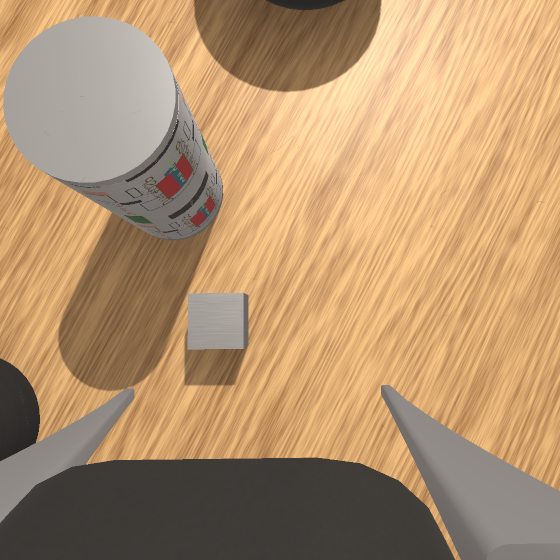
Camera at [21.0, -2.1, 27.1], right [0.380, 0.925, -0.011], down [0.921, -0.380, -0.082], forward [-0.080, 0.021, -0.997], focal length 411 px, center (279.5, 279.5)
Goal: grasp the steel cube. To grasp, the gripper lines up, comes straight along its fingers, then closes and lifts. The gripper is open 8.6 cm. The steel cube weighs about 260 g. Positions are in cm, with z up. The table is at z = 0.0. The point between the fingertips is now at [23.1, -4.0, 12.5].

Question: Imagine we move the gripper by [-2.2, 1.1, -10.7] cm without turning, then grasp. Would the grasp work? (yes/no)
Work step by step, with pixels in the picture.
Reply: Open fingertips: [202, 319] and [342, 316]
Their height above the table: 1.9 cm
Way in: a finger hits the steel cube at [194, 328].
Answer: no
